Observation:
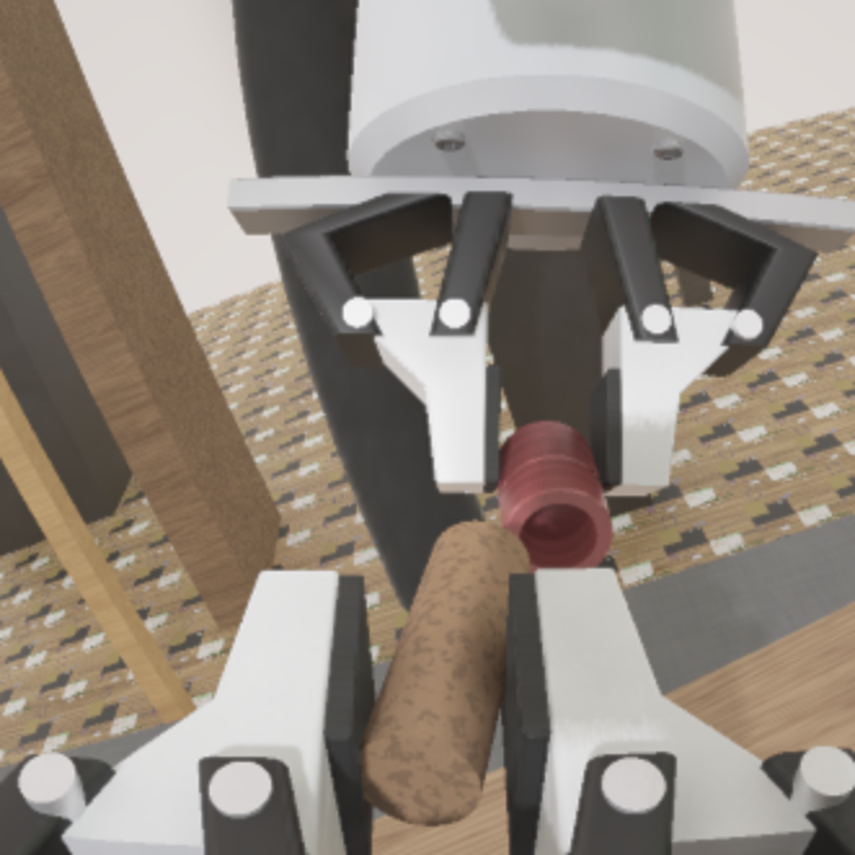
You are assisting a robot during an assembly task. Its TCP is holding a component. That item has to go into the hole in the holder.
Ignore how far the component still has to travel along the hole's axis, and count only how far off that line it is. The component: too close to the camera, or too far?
Too close

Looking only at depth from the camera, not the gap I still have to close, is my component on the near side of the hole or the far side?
It's on the near side.

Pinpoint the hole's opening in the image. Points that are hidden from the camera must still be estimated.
x=558, y=537

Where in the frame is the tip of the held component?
x=480, y=563

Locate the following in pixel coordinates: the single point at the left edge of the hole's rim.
x=519, y=542

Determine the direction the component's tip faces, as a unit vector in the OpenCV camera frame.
[0.17, -0.51, 0.84]

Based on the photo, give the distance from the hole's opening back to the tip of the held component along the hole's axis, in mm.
29.9 mm

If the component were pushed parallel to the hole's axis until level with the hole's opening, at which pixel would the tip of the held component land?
x=474, y=445

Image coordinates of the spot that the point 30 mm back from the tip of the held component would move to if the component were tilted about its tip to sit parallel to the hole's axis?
x=491, y=752

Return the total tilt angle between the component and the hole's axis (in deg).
11°
